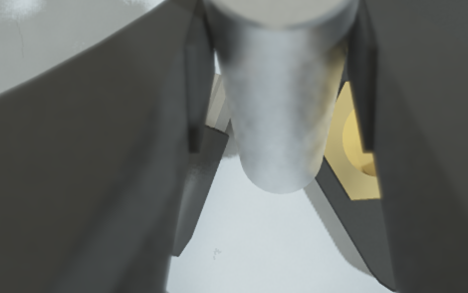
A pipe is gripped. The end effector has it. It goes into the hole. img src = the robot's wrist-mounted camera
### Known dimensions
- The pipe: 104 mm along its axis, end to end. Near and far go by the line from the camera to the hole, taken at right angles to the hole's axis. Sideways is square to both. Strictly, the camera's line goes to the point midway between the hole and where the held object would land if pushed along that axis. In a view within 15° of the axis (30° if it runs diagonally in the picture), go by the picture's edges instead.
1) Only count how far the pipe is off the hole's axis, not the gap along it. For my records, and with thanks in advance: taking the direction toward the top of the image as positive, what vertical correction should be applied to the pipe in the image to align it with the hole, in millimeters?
+15.1 mm

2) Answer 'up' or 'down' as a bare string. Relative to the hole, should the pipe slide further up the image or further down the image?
up

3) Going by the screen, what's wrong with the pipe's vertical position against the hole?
It's low

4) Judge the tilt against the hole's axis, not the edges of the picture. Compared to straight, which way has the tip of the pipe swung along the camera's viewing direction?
Away from the camera

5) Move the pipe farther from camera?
No

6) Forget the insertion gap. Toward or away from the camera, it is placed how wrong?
Too far away from the camera

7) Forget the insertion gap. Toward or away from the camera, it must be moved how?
Toward the camera

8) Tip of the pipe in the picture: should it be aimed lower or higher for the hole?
higher

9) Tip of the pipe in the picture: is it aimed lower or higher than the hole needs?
lower

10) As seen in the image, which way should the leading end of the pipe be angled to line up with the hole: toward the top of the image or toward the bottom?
top
